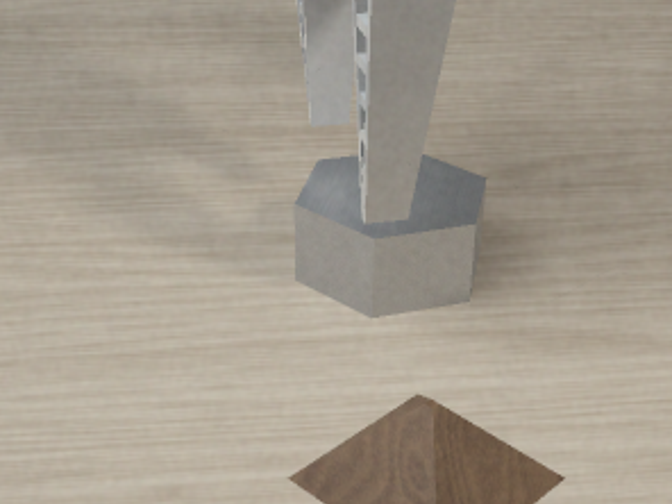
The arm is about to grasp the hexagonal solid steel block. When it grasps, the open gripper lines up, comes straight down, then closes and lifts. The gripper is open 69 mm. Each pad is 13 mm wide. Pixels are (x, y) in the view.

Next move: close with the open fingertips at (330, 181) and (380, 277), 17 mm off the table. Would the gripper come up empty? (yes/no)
no
